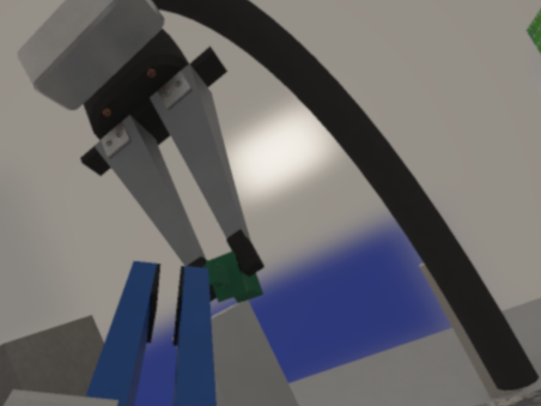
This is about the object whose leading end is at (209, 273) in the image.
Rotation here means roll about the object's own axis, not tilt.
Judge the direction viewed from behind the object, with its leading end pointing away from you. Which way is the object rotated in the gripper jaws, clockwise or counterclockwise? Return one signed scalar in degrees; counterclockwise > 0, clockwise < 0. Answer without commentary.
13
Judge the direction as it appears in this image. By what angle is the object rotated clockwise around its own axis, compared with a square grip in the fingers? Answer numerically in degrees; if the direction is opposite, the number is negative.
13
